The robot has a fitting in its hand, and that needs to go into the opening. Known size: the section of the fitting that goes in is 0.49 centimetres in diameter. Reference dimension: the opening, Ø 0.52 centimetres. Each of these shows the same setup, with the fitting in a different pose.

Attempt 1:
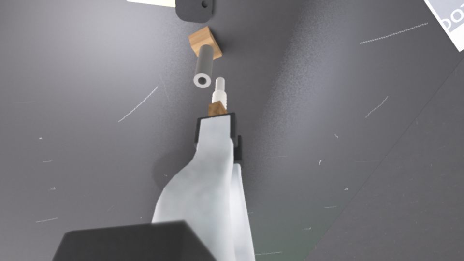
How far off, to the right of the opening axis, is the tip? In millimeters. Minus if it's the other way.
10.3
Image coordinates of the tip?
(220, 80)
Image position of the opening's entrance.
(202, 80)
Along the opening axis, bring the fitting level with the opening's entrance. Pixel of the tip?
(220, 77)
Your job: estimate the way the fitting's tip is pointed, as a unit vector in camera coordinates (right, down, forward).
[-0.01, -0.69, 0.73]
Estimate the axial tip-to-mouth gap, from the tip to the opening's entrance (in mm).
3.0 mm

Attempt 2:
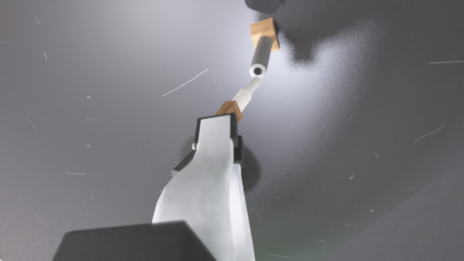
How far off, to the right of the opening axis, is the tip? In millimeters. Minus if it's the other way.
0.7
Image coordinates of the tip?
(256, 79)
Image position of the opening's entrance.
(257, 71)
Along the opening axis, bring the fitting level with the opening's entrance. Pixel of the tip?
(259, 69)
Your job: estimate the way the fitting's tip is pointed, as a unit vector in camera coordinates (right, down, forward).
[0.47, -0.65, 0.59]
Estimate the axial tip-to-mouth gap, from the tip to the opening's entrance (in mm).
10.3 mm

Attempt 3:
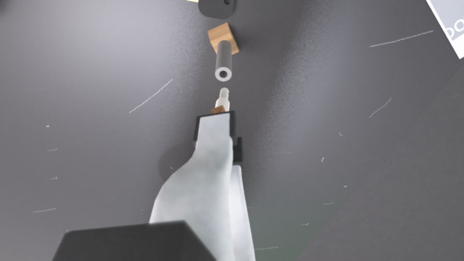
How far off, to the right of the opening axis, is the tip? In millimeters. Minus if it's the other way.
1.2
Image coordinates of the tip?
(224, 91)
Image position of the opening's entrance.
(223, 74)
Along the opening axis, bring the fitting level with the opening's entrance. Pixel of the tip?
(225, 79)
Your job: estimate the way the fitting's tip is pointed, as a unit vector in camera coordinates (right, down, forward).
[0.04, -0.58, 0.82]
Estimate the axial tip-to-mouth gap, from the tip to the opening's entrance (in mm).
11.8 mm

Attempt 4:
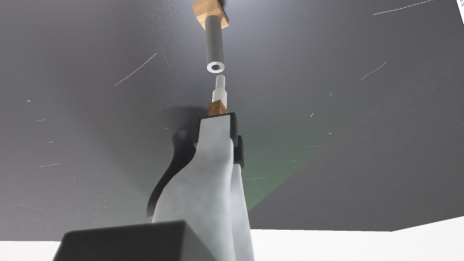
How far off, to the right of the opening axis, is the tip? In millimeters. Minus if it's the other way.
2.4
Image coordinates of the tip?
(220, 78)
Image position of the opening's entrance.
(215, 67)
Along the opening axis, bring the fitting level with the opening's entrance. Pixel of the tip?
(220, 69)
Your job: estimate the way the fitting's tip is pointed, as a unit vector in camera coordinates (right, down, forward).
[0.00, -0.71, 0.70]
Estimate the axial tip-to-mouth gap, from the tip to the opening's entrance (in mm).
6.1 mm

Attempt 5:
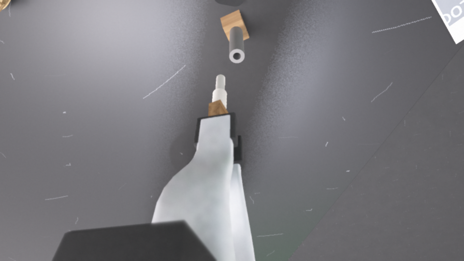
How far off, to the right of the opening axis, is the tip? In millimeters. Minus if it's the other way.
-9.7
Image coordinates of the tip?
(220, 78)
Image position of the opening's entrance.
(236, 56)
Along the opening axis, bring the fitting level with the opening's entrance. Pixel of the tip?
(222, 52)
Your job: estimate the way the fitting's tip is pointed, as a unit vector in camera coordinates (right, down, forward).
[0.00, -0.71, 0.70]
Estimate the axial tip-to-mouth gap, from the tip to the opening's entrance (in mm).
29.5 mm

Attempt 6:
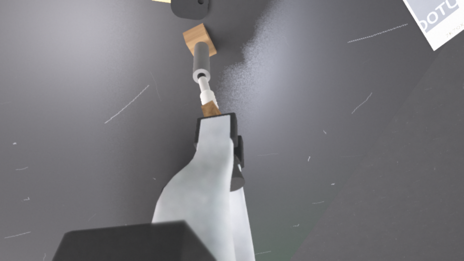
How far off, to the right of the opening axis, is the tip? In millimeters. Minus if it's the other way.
0.6
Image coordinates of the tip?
(202, 80)
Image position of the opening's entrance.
(201, 76)
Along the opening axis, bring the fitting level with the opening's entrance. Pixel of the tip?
(202, 74)
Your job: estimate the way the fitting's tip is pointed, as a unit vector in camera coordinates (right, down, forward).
[-0.24, -0.69, 0.69]
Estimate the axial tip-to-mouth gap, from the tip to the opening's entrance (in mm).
5.4 mm
